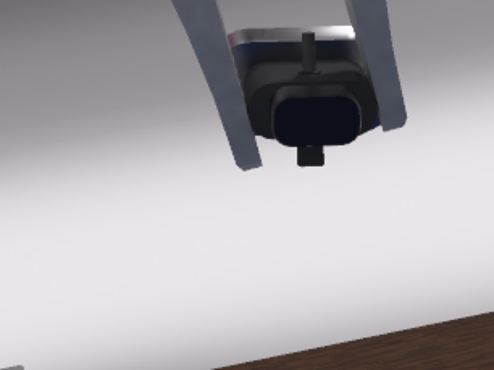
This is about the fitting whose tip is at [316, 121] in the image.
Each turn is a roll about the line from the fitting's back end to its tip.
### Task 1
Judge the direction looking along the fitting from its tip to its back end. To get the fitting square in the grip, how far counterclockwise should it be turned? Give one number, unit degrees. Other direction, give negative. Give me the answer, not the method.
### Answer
14

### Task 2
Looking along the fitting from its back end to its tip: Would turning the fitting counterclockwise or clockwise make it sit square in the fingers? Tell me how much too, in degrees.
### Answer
14 deg clockwise

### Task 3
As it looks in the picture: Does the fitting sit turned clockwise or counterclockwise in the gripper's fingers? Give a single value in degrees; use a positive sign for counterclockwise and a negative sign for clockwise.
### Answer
-14
